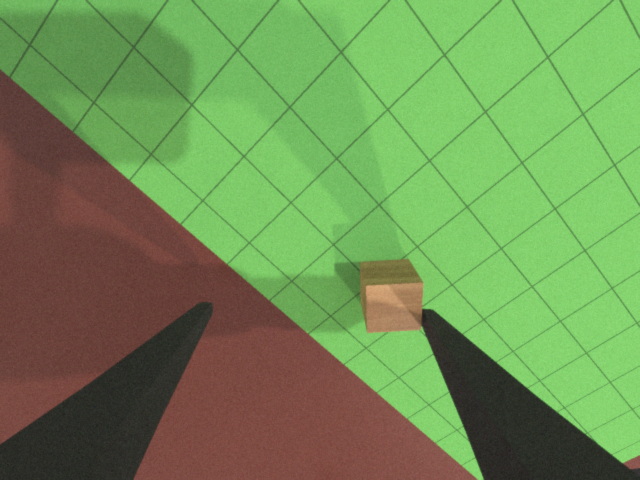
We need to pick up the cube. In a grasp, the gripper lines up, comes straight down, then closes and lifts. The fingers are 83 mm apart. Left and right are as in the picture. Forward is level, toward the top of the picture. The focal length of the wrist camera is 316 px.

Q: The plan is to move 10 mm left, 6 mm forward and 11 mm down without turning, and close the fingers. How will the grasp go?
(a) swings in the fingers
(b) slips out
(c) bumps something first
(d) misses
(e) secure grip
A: c

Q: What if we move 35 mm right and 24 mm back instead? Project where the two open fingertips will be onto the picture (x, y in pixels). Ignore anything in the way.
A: (301, 354) and (495, 360)

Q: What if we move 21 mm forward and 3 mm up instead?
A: (203, 262) and (428, 269)

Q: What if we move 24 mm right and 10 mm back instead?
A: (274, 327) and (475, 333)
